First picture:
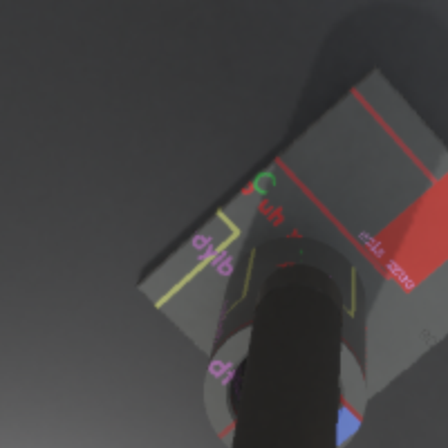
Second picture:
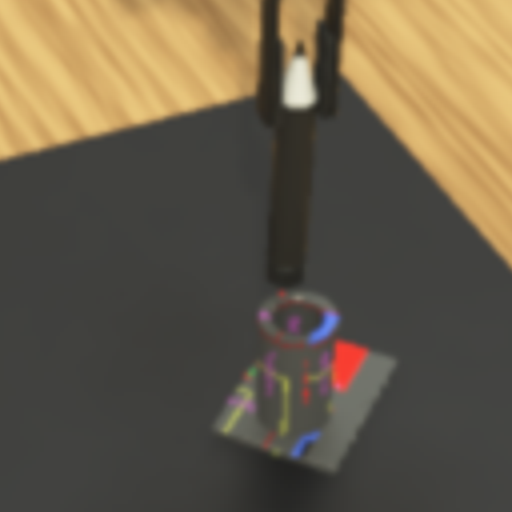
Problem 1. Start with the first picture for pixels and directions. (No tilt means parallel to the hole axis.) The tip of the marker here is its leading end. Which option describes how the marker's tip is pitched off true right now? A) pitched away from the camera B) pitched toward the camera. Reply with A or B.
B
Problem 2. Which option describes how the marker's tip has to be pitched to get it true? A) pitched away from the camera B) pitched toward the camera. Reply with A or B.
A
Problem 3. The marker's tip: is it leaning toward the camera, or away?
toward
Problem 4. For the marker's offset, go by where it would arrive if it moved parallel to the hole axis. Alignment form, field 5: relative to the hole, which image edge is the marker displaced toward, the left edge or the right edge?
Right edge
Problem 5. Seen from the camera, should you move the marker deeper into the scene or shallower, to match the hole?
Deeper
